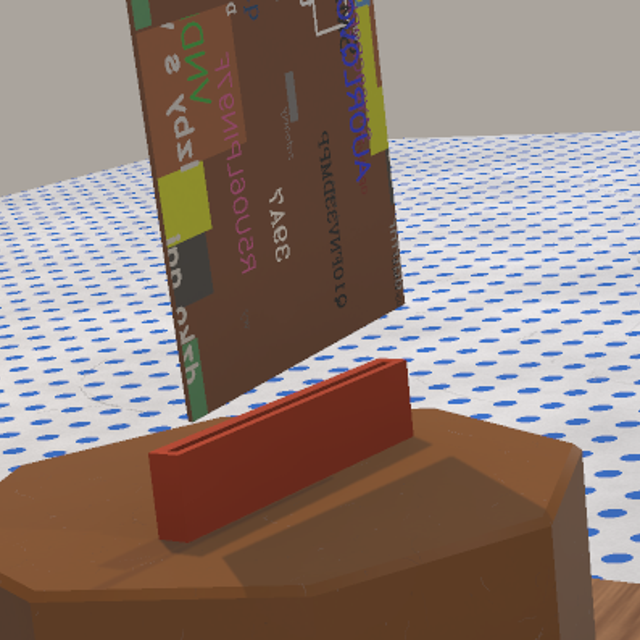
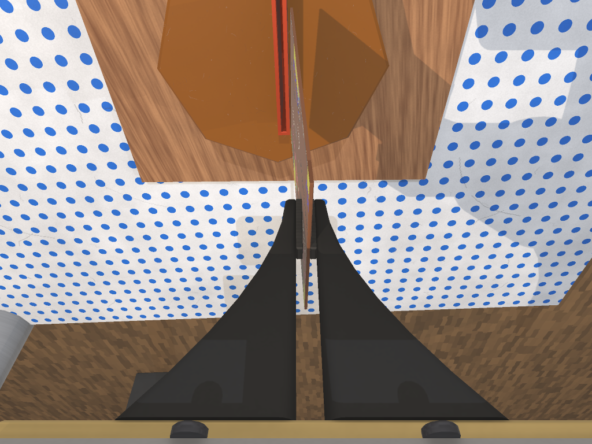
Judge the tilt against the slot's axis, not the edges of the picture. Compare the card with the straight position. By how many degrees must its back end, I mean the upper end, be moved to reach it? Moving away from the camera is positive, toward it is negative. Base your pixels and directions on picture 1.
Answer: +6°
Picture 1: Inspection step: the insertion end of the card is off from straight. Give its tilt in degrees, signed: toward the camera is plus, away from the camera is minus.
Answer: -6°
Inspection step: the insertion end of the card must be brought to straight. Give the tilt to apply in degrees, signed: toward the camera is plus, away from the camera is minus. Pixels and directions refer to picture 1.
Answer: 6°
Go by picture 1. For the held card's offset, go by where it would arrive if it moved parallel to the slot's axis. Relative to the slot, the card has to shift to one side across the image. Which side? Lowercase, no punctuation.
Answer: left
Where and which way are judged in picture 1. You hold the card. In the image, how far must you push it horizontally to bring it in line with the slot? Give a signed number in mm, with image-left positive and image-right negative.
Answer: +3.3 mm
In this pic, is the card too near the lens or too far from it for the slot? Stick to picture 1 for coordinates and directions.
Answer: Too near
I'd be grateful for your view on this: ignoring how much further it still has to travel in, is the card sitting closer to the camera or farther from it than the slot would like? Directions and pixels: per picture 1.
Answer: closer
